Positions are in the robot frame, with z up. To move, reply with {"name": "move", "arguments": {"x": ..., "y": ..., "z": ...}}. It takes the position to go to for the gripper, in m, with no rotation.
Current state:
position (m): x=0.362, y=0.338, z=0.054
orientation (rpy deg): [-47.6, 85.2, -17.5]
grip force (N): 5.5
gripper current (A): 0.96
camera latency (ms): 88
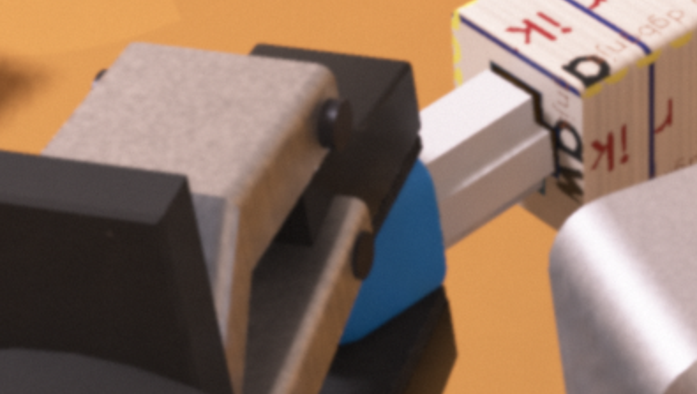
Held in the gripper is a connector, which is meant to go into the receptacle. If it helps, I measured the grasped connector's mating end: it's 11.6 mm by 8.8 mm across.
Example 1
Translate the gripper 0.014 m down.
{"name": "move", "arguments": {"x": 0.362, "y": 0.338, "z": 0.040}}
